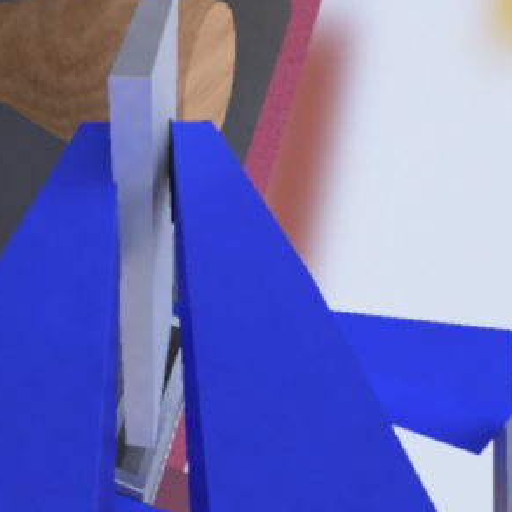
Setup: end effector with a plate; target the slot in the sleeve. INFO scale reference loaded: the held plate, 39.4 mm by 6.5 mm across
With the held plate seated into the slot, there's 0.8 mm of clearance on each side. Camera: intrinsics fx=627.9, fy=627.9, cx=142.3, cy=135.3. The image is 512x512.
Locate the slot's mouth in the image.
(149, 392)
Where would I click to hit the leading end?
(151, 373)
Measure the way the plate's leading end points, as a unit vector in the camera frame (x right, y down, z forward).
[0.01, 0.83, 0.55]
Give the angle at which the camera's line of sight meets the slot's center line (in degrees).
19°
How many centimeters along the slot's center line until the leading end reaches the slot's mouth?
1.2 cm
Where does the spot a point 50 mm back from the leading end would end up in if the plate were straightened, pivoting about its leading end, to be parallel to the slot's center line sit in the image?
(160, 277)
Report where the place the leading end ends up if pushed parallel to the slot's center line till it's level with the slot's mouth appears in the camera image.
(150, 390)
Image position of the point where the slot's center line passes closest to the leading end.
(150, 375)
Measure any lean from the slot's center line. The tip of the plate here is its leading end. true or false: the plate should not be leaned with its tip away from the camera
false
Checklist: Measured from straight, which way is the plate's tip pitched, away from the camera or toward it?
The tip is pitched 15° toward the camera.
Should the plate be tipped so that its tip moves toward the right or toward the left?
Its tip should move toward the left.
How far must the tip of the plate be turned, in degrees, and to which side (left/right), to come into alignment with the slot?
4 degrees, left
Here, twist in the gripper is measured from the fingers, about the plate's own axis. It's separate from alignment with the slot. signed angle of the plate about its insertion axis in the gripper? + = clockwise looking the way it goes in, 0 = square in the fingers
+8°
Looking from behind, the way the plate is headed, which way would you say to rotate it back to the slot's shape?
Clockwise.
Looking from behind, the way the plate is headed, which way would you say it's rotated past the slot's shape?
Counterclockwise.
